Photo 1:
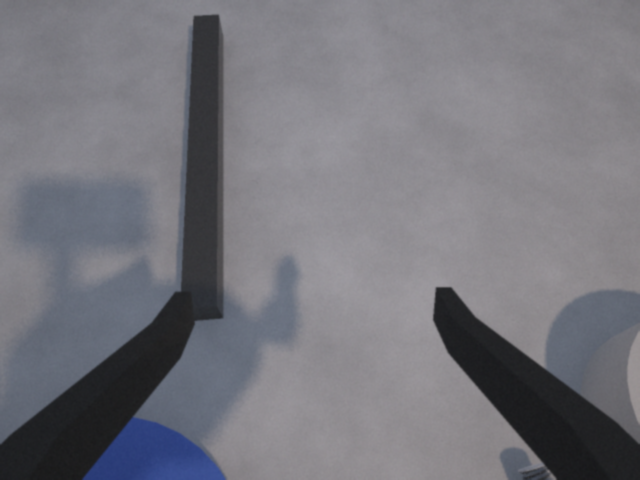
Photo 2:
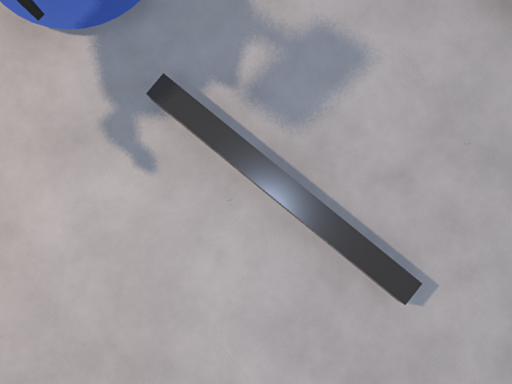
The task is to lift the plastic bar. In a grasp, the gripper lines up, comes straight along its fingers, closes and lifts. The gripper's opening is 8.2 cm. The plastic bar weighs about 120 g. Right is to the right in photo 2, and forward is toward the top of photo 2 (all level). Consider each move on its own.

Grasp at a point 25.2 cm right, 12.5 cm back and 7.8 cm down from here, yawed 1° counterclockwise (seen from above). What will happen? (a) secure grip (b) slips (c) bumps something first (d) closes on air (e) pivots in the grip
d

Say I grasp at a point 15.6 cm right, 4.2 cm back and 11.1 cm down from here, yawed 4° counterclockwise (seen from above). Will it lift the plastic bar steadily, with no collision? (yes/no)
yes

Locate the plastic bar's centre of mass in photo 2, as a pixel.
(282, 188)

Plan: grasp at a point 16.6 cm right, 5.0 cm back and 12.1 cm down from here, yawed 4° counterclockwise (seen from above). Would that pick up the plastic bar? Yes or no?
Yes

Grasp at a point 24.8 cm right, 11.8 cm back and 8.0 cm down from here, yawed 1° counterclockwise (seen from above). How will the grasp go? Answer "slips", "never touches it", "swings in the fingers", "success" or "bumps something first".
never touches it

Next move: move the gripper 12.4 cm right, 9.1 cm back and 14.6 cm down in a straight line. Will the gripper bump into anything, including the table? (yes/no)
yes

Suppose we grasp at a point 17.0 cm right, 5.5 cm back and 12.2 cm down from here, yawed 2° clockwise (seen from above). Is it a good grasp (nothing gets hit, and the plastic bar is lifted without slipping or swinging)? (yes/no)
yes

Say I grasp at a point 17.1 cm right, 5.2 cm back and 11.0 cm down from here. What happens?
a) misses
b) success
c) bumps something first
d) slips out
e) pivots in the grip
b

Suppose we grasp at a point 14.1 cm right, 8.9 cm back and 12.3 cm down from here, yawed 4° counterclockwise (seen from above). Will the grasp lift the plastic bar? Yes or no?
No

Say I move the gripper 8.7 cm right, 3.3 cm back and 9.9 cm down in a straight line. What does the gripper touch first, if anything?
Nothing

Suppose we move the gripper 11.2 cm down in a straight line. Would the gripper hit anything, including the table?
No
